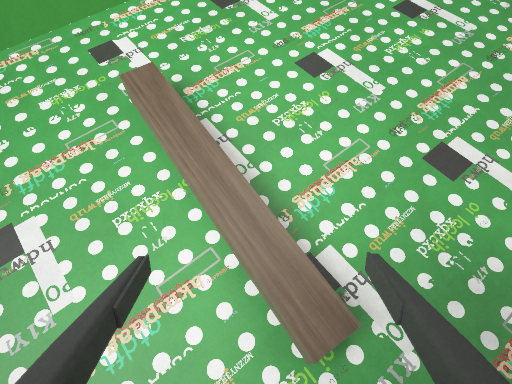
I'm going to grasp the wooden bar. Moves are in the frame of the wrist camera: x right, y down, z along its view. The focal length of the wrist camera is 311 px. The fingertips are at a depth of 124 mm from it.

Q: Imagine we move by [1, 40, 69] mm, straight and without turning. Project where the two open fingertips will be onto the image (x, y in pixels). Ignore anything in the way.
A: [189, 302] and [327, 300]

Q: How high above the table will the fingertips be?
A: 1 mm

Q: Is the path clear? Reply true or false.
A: false

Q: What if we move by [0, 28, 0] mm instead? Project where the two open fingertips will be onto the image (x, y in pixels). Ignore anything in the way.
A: [150, 332] and [365, 330]

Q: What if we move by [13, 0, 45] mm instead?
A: [201, 244] and [359, 242]

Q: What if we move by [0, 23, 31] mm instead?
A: [171, 294] and [343, 292]

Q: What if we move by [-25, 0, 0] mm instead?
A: [88, 263] and [303, 260]

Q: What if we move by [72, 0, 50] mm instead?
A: [309, 243] and [463, 241]

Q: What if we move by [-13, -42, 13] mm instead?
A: [129, 162] and [324, 159]
